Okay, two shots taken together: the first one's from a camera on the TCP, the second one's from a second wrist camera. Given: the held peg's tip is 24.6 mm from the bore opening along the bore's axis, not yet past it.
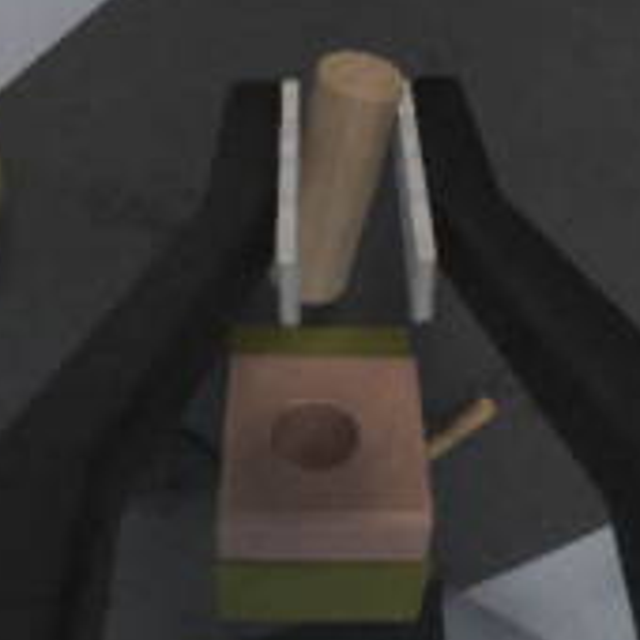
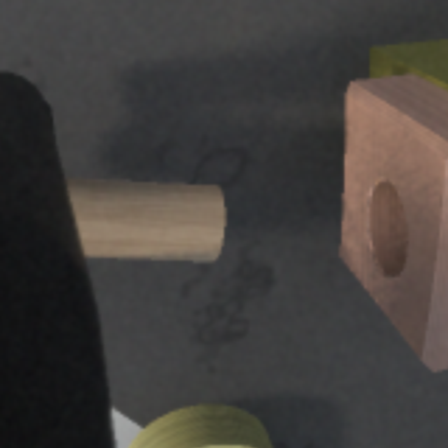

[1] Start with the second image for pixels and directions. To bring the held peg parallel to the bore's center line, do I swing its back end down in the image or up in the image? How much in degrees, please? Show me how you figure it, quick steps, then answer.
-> Tip at (214, 223)
20 mm back along its center line: (96, 218)
If it were straight, that would be at (96, 236)
The difference has a component of 17.8 px up in the image
At about 6.01 px/mm, that's 17.8 / 6.01 = 3.0 mm
Its back end leans asin(3.0 / 20) = 9° that way, so its tip points down in the image
So: down, 9°

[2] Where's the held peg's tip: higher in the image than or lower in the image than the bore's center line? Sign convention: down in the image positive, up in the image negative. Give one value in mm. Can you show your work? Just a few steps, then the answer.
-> Tip at (214, 223), bore at (385, 229)
Gap along the axis ≈ 24.6 mm
Pushed straight in, it lands at (350, 204)
Its miss has a component of 29.9 px up in the image
Scale that way ≈ 6.03 px/mm
Offset = 29.9 / 6.03 = 5.0 mm
So: -5.0

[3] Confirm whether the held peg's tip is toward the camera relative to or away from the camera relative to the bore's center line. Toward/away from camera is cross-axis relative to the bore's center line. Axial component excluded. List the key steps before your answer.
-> The second image: tip at (214, 223), bore at (385, 229)
The first image: tip at (307, 275), bore at (314, 433)
Let g be the gap along the axis, d the offset away from the second image's camera, and s the offset downward in the second image
s ≈ -5.0 mm
In the second image it looks 28.2 mm out along the axis: 0.91 g + 0.4 d + 0.01 s = 28.2
In the first image it looks -2.7 mm across the axis (right is positive): -0.49 d - 0.87 s = -2.7
Solving: g = 24.7 mm, d = 14.4 mm
So: away
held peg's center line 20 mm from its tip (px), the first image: (332, 186)
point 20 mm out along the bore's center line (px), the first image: (319, 360)
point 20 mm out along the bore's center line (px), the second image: (265, 248)
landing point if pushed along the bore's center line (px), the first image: (303, 369)

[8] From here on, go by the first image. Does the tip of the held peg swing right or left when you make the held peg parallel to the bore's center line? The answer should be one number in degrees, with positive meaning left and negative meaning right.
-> -10
